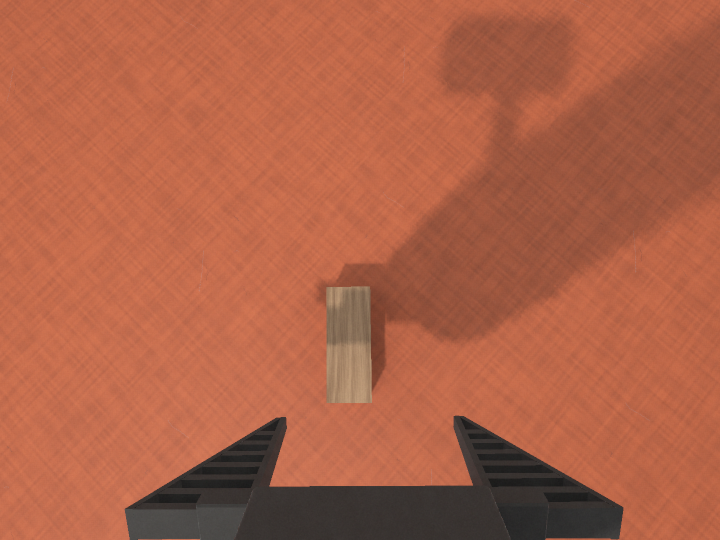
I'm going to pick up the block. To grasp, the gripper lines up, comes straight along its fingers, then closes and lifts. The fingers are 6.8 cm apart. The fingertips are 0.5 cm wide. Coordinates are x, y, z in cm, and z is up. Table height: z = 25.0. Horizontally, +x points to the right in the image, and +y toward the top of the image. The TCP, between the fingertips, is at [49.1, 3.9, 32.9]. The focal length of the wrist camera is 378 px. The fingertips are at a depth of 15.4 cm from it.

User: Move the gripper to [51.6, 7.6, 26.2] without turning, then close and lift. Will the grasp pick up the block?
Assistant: No

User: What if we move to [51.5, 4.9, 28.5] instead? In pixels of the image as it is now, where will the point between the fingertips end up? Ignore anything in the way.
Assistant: [415, 379]

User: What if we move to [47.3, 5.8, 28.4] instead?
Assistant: [336, 362]
